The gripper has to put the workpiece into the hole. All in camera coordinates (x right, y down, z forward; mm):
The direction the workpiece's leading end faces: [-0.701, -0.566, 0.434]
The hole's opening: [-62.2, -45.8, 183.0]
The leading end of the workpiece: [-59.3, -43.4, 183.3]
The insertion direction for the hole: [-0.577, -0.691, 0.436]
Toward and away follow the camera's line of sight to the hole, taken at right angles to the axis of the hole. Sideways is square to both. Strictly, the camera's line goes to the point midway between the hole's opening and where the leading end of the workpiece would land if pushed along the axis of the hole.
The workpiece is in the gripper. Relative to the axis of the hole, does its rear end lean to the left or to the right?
Right

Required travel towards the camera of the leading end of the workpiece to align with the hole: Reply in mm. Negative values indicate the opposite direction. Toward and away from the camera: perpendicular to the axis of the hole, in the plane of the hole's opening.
2

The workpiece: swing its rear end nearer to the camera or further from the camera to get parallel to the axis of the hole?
Further

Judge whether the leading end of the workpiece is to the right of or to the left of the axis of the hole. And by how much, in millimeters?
1 mm right
